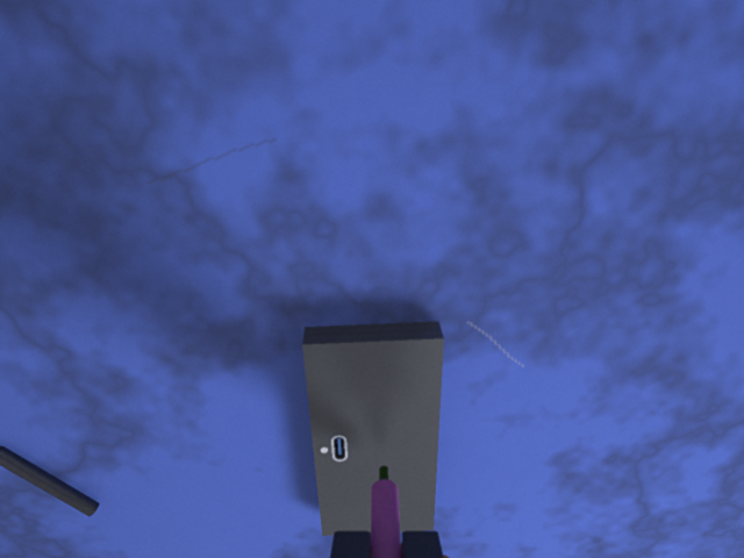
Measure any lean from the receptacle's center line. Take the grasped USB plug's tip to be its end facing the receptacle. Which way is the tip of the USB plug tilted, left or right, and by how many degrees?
Right, 3 degrees
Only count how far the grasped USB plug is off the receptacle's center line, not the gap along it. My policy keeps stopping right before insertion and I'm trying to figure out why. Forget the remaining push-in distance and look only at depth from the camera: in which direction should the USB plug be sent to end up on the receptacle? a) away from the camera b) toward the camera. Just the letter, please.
b
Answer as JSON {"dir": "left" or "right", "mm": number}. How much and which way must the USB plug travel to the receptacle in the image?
{"dir": "left", "mm": 12.1}
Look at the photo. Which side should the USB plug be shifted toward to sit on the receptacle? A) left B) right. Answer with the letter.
A
